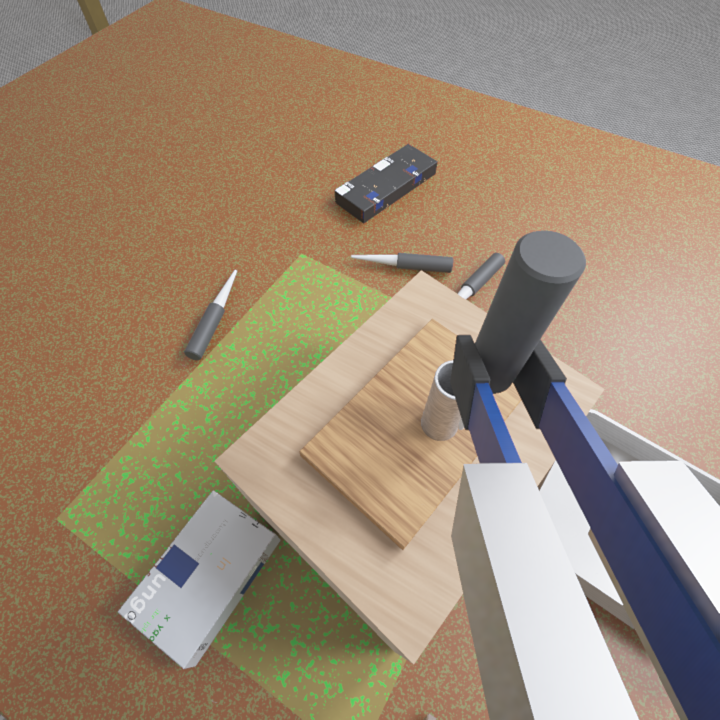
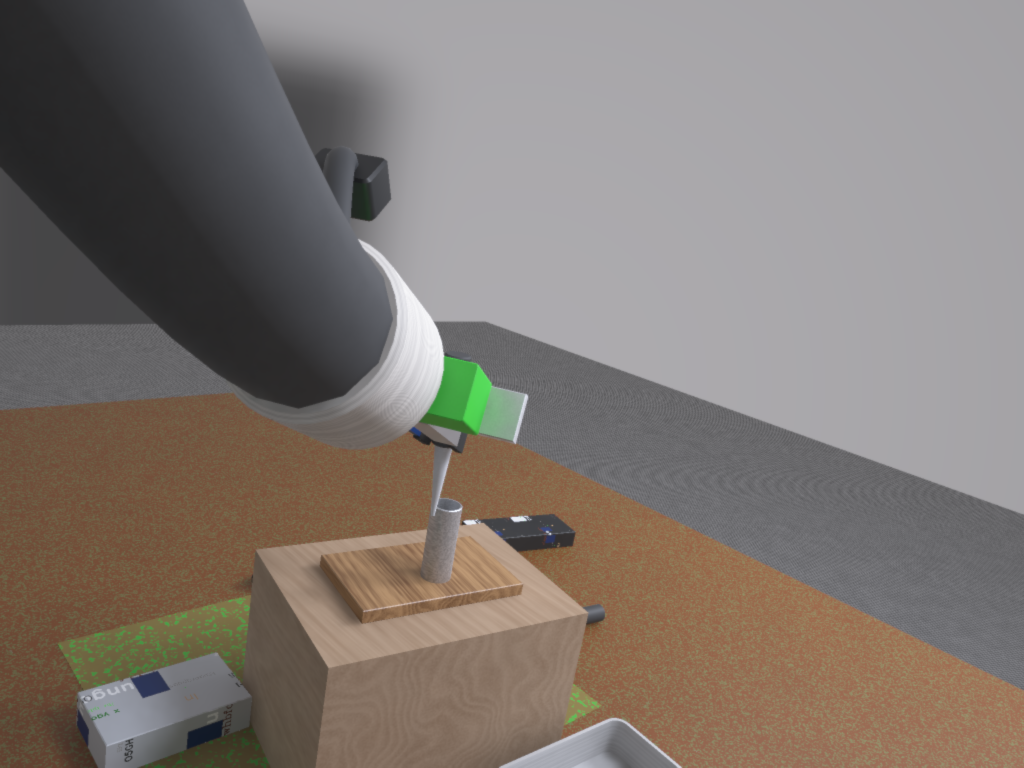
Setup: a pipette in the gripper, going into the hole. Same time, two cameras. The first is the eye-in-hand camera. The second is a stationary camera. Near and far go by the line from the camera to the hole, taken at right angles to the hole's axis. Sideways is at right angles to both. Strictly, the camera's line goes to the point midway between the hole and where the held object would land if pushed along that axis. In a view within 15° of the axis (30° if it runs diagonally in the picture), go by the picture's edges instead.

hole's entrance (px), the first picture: (457, 379)
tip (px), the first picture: (460, 427)
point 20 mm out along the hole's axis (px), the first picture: (466, 357)
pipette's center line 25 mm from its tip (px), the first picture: (473, 403)
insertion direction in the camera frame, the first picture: [-0.01, 0.51, 0.86]
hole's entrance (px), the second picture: (447, 504)
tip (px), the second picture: (432, 515)
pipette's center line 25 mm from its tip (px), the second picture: (438, 479)
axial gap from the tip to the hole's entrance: 1 mm
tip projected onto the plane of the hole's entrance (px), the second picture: (432, 516)
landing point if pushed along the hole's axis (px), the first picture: (460, 428)
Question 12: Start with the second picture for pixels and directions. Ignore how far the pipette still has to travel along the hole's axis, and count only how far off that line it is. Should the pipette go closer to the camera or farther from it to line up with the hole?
Farther
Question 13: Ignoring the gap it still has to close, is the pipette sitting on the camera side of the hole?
Yes
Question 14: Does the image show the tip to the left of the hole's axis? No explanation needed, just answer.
yes
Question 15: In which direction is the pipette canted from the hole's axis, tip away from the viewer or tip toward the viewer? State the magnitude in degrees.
0 deg
